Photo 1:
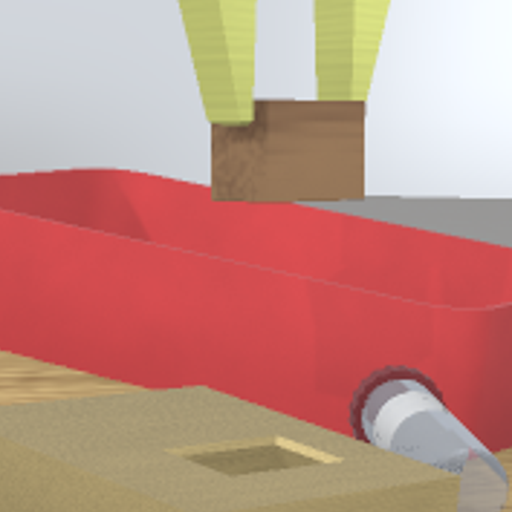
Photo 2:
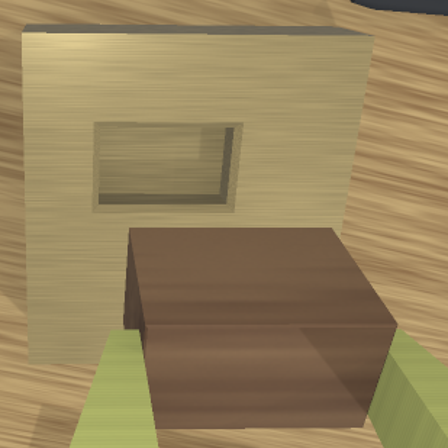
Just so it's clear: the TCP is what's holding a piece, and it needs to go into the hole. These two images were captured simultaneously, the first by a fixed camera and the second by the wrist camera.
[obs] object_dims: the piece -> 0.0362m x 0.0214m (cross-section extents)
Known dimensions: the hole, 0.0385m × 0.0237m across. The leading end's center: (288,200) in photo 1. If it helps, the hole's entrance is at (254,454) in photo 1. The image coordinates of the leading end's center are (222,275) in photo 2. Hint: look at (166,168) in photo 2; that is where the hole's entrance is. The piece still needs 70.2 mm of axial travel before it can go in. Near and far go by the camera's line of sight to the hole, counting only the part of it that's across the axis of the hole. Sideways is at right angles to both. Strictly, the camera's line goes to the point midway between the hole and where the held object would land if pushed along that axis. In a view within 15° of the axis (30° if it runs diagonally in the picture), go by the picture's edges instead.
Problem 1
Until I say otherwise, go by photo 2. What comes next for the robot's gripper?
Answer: Tilt the piece's back end 4.2 deg right and 7.7 deg towards the camera, pivoting on its leading end. Shift the piece 0.8 mm left and 1.7 mm away from the camera. Then guide it straight in.
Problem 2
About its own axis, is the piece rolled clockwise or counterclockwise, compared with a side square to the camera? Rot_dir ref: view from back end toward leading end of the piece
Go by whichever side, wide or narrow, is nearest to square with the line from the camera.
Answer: Clockwise
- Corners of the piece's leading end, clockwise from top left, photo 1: (210,200), (308,197), (364,199), (266,202)
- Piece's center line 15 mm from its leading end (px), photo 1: (288,143)
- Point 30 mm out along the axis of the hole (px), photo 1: (266,346)
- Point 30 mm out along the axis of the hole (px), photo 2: (184,206)
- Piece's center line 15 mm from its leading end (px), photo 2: (242,329)
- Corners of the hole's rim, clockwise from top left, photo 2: (100,128), (235,129), (228,207), (98,206)
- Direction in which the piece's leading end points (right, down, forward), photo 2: [-0.02, -0.50, 0.87]
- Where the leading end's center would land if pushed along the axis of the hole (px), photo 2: (166,162)
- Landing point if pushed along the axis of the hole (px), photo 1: (259,456)
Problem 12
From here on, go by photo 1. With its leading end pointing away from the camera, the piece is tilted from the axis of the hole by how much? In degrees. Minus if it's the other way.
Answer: -6.3
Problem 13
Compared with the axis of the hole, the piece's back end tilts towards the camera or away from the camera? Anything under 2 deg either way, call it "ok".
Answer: Away
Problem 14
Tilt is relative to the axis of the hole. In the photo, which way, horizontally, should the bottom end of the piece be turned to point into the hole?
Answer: Left
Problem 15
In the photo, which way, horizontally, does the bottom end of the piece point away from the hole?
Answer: Right
